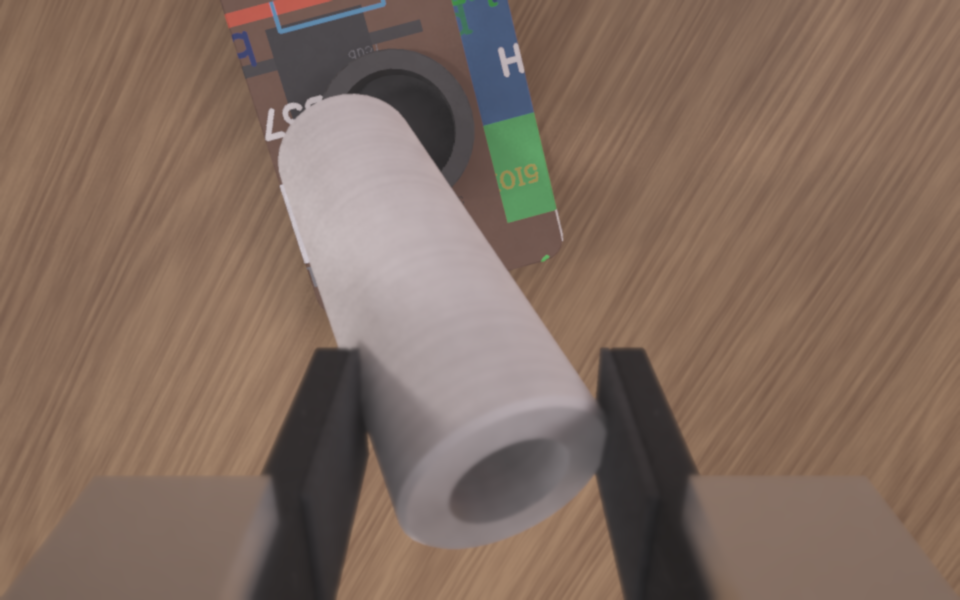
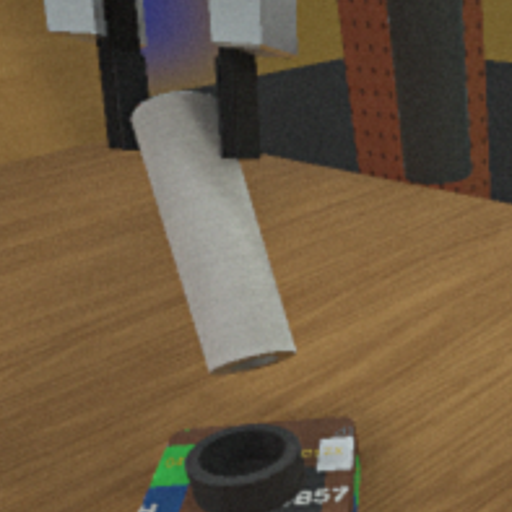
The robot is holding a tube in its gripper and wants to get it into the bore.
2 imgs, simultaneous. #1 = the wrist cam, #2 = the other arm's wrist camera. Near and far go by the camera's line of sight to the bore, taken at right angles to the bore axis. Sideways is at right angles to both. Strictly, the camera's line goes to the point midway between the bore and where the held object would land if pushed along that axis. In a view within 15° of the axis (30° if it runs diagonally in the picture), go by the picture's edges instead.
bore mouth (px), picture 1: (396, 131)
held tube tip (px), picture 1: (349, 160)
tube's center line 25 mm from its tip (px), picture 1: (382, 227)
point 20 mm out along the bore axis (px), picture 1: (391, 127)
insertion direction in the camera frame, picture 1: [-0.07, -0.21, 0.98]
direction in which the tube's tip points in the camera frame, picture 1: [-0.37, -0.62, 0.69]
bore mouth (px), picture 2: (242, 452)
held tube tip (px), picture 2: (253, 363)
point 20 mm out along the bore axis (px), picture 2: (229, 400)
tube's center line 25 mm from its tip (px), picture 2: (230, 287)
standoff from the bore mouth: 30 mm
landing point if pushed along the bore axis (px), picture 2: (272, 442)
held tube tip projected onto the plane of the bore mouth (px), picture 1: (364, 159)

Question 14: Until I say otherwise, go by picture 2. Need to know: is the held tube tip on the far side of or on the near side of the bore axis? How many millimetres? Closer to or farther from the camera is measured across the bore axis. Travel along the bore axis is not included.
2 mm to the far side

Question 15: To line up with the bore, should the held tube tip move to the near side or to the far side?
near side

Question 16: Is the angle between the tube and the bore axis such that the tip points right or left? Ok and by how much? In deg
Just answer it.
3° right

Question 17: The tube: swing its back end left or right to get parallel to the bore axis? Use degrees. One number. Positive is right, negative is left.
3

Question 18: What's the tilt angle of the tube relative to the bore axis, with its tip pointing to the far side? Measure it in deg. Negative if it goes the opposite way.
-34

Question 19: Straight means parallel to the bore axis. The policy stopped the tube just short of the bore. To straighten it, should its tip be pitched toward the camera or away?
Its tip should be pitched away from the camera.

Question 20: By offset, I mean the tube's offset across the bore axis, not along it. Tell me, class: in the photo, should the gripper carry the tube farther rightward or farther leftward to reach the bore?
It should carry it farther leftward.

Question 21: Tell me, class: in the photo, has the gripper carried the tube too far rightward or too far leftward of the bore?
It has carried it too far rightward.

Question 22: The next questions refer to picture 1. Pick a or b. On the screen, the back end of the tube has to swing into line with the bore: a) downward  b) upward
b

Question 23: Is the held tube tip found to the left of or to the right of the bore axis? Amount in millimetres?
8 mm left

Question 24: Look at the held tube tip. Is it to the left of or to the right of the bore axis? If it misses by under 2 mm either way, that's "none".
left
